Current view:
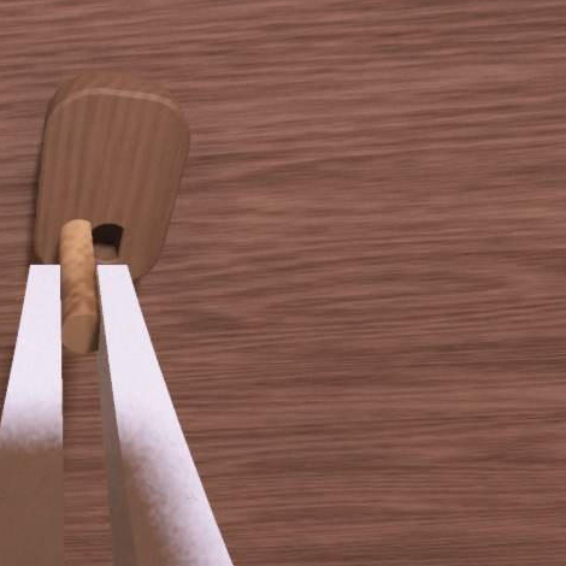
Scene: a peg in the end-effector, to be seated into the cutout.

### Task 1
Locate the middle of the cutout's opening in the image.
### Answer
(107, 243)

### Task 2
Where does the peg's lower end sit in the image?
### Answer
(78, 237)

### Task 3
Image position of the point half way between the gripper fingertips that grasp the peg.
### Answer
(77, 293)

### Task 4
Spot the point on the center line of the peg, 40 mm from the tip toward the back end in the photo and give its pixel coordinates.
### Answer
(85, 333)

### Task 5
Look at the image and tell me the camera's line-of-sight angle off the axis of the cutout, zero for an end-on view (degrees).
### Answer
30.4°

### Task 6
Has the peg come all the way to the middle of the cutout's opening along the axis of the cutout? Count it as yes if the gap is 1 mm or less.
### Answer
Yes

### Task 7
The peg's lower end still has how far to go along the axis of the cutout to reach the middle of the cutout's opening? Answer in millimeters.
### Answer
0.1 mm

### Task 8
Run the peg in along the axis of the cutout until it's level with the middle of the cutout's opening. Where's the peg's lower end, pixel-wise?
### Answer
(78, 236)

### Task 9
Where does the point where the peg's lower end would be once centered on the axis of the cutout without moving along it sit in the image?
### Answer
(107, 244)

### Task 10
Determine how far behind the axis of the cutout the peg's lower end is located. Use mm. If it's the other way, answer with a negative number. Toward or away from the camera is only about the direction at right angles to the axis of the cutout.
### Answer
-3.2

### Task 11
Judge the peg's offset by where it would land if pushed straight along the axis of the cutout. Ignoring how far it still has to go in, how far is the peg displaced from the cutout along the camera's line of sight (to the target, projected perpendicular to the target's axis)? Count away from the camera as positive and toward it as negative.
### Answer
-3.2 mm

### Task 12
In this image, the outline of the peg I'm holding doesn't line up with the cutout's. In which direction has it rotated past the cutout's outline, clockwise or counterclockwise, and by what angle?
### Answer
Counterclockwise, 6.4°.

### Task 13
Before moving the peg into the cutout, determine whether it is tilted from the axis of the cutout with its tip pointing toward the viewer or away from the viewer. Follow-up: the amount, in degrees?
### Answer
0.0°

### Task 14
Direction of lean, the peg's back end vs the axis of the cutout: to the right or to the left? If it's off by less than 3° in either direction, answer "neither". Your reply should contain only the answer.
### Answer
neither

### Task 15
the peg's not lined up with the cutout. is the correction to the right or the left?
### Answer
to the right

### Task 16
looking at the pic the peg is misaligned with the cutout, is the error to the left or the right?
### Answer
to the left
